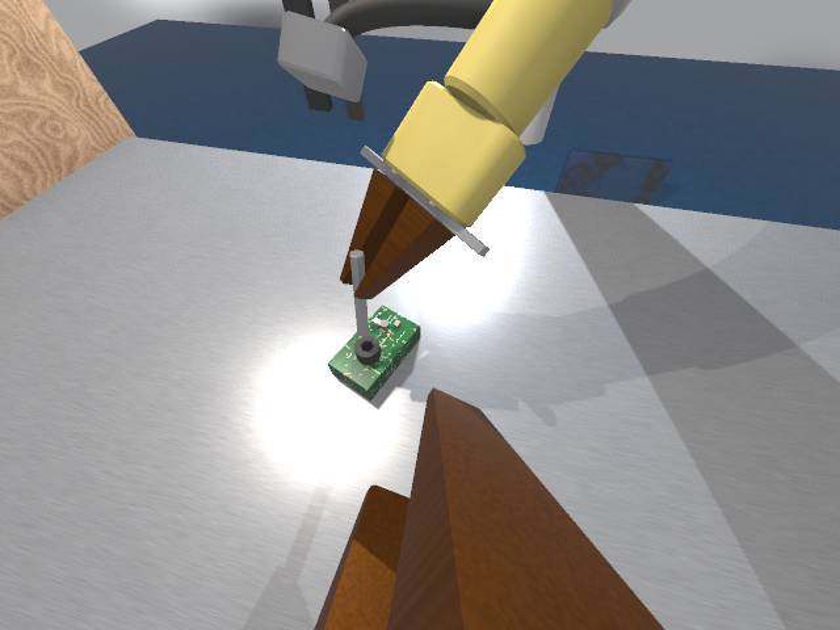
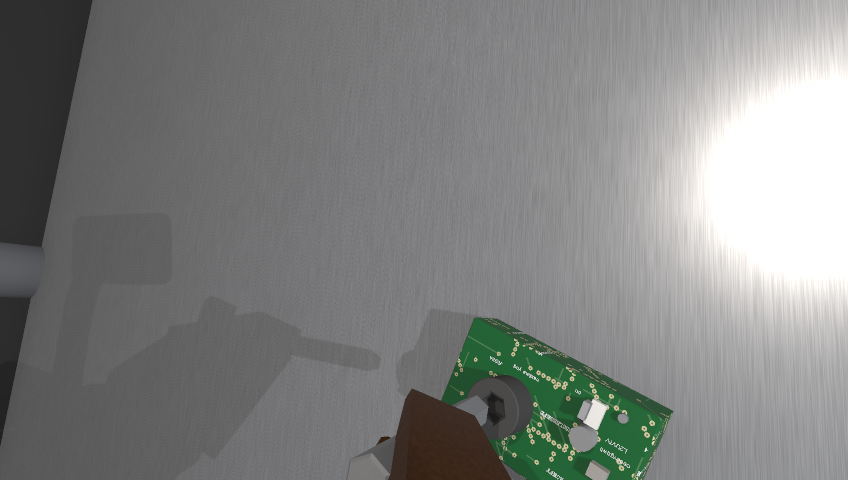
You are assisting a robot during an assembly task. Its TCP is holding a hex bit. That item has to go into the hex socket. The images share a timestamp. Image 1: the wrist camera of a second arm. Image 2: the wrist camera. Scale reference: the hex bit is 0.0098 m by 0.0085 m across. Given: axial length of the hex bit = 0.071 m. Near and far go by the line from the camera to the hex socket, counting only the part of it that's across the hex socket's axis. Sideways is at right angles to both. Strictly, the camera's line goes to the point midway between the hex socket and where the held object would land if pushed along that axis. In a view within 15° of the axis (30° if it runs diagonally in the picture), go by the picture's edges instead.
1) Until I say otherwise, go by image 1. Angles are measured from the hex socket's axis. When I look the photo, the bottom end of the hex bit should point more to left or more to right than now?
right
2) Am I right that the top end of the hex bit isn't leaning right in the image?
No
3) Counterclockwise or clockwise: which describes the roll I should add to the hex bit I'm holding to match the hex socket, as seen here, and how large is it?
Counterclockwise, 15.4°.
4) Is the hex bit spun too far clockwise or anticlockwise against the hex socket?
clockwise
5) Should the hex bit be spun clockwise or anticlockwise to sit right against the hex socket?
anticlockwise
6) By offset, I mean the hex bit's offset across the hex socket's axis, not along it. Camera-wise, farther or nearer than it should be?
Farther
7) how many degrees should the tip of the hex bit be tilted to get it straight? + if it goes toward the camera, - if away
-11.3°
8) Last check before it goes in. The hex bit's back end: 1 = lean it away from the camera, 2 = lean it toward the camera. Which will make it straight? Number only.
2
